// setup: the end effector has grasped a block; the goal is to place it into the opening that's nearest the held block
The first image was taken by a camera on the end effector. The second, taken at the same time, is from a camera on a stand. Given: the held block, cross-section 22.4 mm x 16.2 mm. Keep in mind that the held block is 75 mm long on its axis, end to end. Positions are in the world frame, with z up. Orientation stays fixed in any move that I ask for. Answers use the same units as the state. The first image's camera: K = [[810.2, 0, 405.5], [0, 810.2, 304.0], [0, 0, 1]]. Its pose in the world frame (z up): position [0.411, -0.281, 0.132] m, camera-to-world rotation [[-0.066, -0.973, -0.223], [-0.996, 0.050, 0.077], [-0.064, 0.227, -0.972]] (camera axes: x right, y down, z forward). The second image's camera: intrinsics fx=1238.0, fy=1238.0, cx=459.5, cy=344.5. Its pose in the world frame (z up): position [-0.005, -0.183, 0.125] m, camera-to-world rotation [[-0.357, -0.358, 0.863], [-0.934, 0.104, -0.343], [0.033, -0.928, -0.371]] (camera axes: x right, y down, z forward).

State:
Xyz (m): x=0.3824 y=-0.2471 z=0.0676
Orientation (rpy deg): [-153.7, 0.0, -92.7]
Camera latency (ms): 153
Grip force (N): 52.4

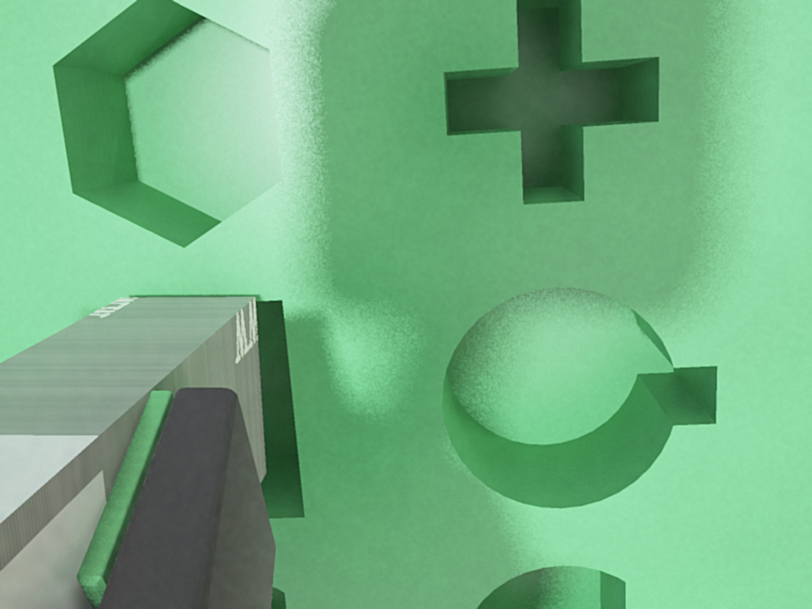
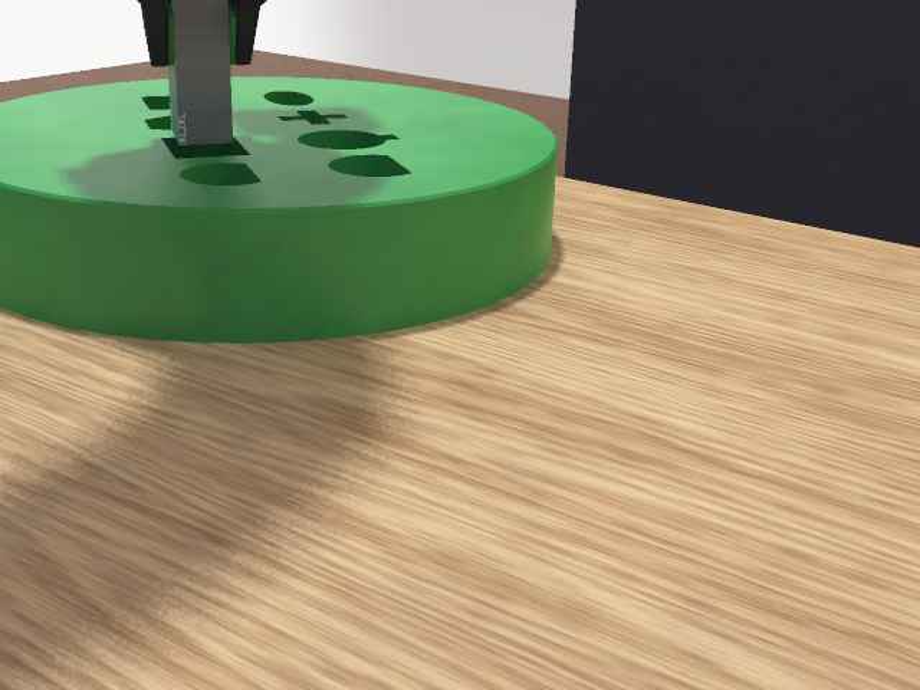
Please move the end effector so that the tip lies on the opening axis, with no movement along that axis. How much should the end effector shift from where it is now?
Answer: x=-0.0045 y=-0.0001 z=0.0000
